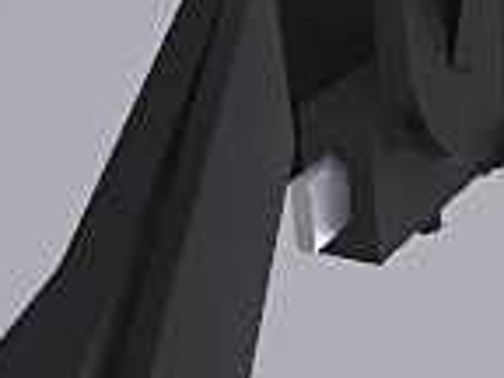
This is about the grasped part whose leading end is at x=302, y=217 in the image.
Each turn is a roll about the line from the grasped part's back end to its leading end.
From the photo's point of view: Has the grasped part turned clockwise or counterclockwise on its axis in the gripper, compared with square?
clockwise
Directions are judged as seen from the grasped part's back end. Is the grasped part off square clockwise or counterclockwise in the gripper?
counterclockwise
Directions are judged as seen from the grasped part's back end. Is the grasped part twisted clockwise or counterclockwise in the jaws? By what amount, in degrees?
22 degrees counterclockwise
